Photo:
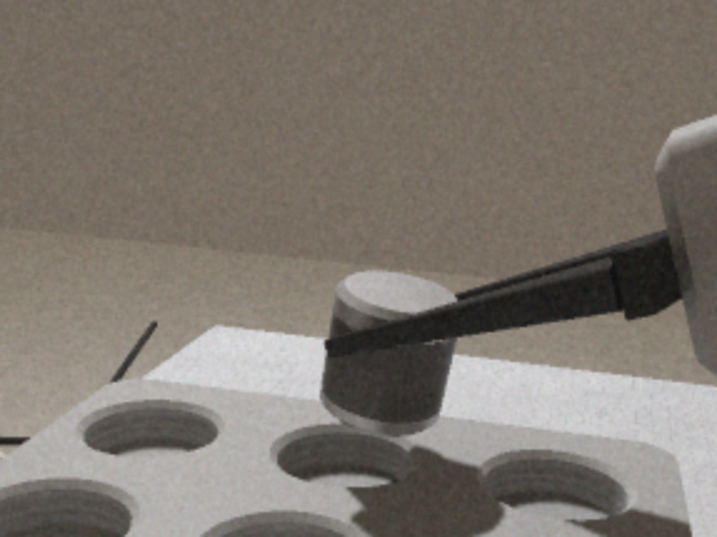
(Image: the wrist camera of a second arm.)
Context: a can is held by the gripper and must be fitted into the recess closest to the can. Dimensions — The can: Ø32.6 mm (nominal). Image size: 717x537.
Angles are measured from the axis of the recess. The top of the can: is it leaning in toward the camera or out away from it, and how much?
In toward the camera, 5 degrees

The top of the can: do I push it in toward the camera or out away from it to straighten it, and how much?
Out away from the camera, 5 degrees

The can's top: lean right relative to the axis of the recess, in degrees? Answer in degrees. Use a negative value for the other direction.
7

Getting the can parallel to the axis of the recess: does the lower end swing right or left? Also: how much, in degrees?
right, 7 deg

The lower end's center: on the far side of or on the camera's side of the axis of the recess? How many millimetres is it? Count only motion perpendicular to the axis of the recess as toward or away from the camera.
far side, 3.3 mm

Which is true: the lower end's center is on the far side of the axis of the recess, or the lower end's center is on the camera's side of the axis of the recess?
far side

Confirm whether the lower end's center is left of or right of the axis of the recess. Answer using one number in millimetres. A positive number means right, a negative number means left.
8.2

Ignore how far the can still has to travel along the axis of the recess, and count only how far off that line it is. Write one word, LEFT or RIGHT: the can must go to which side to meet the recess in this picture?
LEFT

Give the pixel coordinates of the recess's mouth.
(345, 453)

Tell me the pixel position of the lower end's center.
(378, 410)

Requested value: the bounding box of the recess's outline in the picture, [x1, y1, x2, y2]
[277, 426, 414, 483]

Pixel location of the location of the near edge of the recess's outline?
(343, 483)

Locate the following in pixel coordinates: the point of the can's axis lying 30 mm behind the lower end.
(398, 305)

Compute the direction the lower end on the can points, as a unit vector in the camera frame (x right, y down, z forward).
[-0.16, 0.85, 0.51]

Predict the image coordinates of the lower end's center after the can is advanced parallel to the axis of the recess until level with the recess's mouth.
(376, 449)
